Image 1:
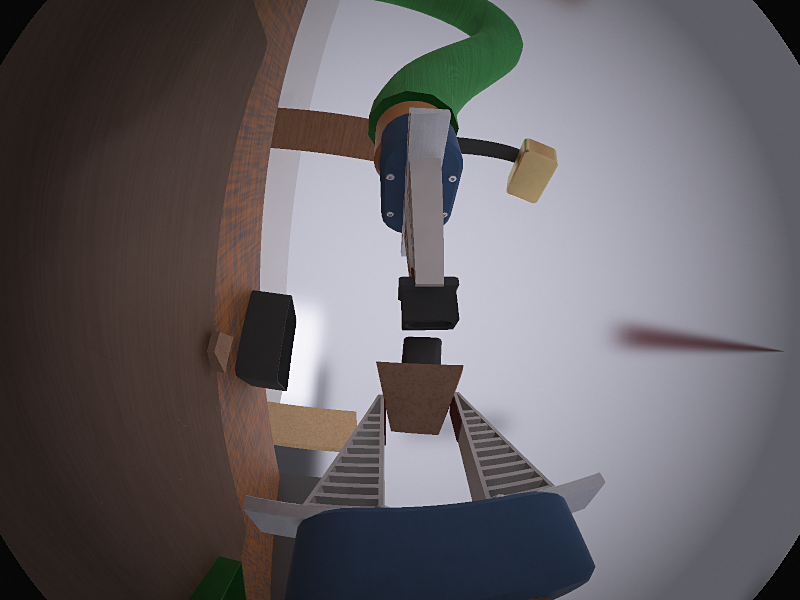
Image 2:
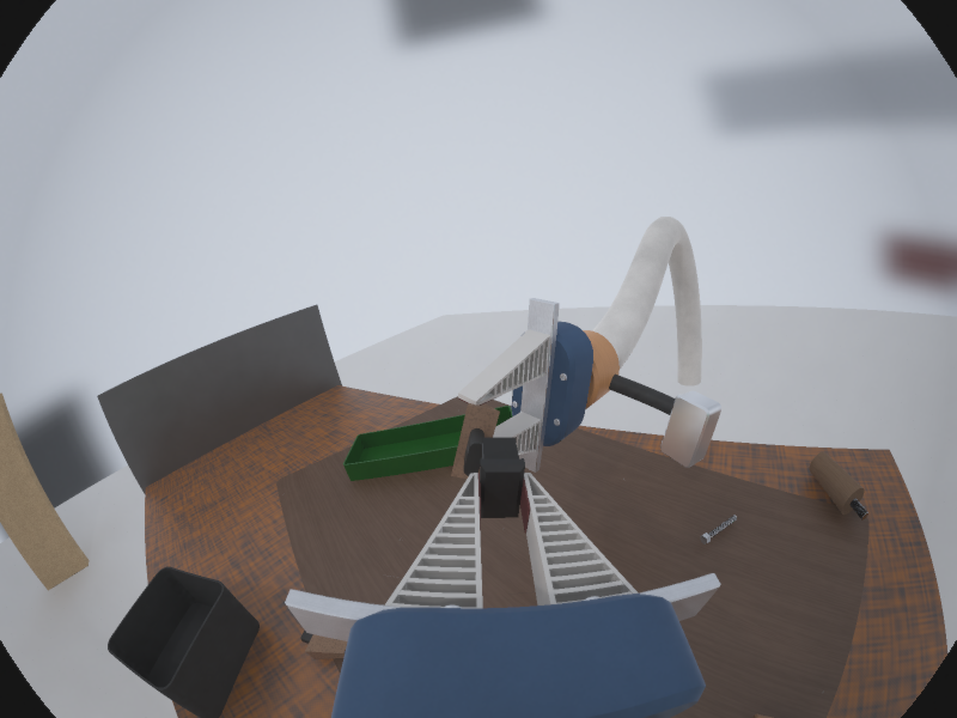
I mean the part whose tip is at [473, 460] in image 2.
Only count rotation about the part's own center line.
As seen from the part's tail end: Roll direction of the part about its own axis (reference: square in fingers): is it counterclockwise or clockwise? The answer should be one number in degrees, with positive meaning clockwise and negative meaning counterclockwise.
-11.3
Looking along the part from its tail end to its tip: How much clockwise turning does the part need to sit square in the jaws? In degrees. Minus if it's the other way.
11.3
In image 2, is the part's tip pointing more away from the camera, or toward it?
toward
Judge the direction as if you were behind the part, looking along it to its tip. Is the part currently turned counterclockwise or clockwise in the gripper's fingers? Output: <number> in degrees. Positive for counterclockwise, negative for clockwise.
11.3
